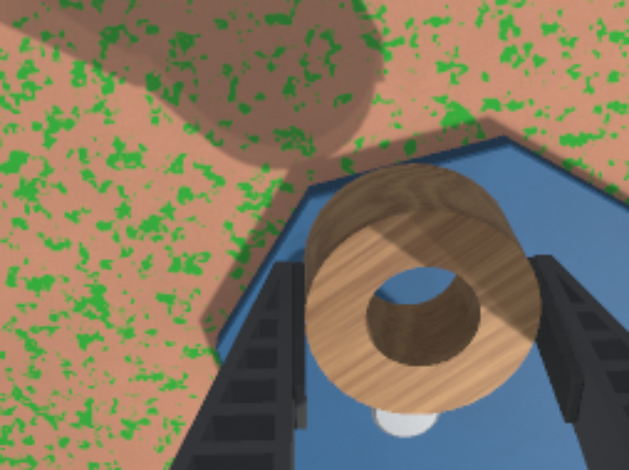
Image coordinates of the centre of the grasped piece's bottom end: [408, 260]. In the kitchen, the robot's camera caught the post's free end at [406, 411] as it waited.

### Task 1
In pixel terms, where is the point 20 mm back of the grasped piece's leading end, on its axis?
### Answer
[421, 313]
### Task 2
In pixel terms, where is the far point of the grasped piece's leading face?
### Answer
[425, 346]
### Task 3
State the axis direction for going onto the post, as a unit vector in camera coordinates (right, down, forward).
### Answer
[-0.02, -0.39, 0.92]
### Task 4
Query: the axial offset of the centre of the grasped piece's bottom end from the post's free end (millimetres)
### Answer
1.6 mm
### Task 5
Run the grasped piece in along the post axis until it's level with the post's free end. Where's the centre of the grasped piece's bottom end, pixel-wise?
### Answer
[407, 256]
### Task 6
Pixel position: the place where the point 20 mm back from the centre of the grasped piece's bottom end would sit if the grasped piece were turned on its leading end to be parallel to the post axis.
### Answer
[421, 312]
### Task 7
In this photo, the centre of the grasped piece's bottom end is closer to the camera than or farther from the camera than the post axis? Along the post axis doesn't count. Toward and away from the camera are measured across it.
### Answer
Closer
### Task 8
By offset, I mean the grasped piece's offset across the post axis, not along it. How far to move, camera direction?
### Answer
37.1 mm away from the camera.
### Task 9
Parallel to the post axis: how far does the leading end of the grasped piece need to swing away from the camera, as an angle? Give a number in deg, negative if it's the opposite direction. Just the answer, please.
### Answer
0
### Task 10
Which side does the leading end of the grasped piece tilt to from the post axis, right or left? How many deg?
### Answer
0°
